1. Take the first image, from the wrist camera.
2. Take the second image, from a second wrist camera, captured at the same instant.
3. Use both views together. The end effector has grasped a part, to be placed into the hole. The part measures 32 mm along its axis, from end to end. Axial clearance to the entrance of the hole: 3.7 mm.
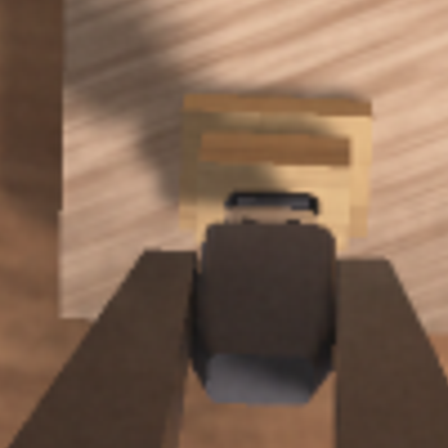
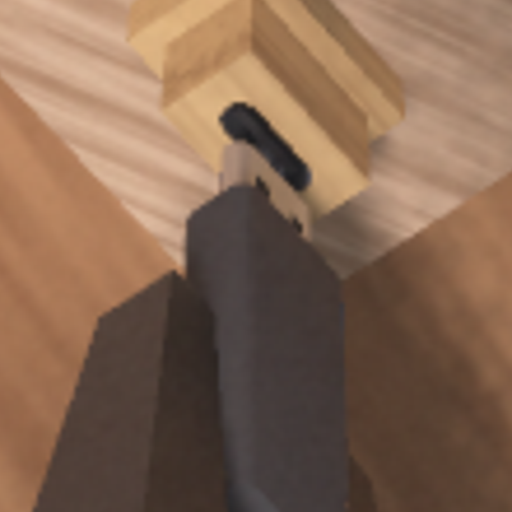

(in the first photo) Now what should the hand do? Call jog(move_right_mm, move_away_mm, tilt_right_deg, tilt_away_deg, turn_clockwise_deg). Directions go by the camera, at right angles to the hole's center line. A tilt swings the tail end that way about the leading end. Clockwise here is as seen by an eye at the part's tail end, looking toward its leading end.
jog(0.0, 0.1, 0, 0, 0)
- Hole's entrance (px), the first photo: (272, 206)
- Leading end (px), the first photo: (271, 220)
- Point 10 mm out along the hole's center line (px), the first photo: (269, 249)
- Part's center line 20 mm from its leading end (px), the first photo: (264, 314)
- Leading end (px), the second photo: (265, 183)
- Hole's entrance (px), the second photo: (266, 148)
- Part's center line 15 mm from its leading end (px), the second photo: (263, 334)
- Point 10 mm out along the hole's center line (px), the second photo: (265, 242)
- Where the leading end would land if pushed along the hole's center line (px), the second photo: (265, 149)
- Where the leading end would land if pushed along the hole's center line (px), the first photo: (272, 205)
